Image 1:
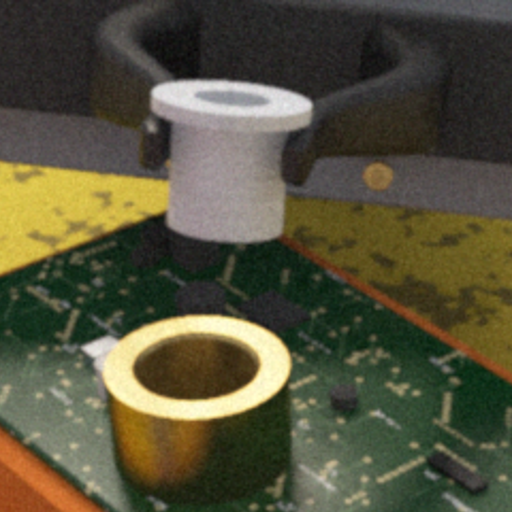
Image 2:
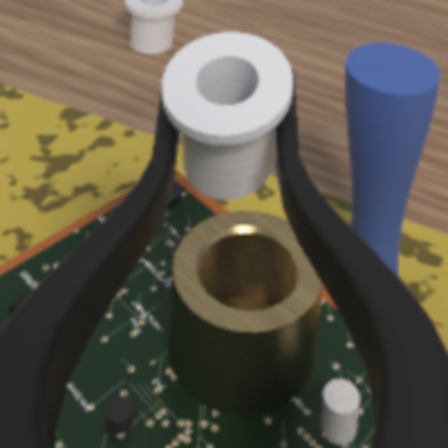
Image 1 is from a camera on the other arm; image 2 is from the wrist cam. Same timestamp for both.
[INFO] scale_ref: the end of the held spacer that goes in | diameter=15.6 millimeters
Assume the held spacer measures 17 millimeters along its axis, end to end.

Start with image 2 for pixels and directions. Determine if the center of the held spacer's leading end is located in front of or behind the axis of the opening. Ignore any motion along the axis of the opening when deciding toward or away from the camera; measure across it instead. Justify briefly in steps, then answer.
Image 2: lower end at (229, 157), opening at (248, 265)
Image 1: lower end at (224, 225), opening at (196, 365)
Let g be the gap along the axis, d the offset away from image 2's camera, and s the offset to the right in image 2
s ≈ -4.8 mm
In image 2 it looks 14.9 mm out along the axis: 0.75 g + 0.66 d + 0.01 s = 14.9
In image 1 it looks 18.6 mm out along the axis: 0.84 g - 0.53 d + 0.13 s = 18.6
Solving: g = 21.7 mm, d = -2.0 mm
Answer: In front
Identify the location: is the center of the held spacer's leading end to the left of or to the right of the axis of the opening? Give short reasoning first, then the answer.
Lower end at (229, 157), opening at (248, 265)
Gap along the axis ≈ 21.7 mm
Pushed straight in, it lands at (220, 272)
Its miss has a component of 27.8 px to the left
Scale that way ≈ 5.74 px/mm
Offset = 27.8 / 5.74 = 4.8 mm
Answer: Left
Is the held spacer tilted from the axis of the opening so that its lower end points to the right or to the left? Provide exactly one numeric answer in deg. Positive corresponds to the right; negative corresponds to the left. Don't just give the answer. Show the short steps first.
Lower end at (229, 157)
10 mm back along its center line: (228, 113)
If it were straight, that would be at (233, 102)
The difference has a component of 3.8 px to the left
At about 6.01 px/mm, that's 3.8 / 6.01 = 0.6 mm
Its rear end leans asin(0.6 / 10) = 3° that way, so its lower end points to the right
Answer: 3
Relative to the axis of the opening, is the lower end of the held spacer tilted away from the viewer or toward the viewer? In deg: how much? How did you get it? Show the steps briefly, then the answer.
If it were straight, the held spacer would be seen about 54° from end-on
It's seen about 40° from end-on
Its rear end leans 54 - 40 = 14° toward the viewer, so its lower end points away from the viewer
Answer: Away, 14°
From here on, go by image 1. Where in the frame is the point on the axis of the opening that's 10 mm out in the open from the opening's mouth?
(192, 305)
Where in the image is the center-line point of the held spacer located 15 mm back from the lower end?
(231, 115)
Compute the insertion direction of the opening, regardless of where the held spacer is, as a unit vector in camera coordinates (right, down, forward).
[-0.01, 0.76, 0.65]
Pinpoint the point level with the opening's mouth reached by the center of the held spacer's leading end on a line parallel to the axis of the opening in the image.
(232, 360)
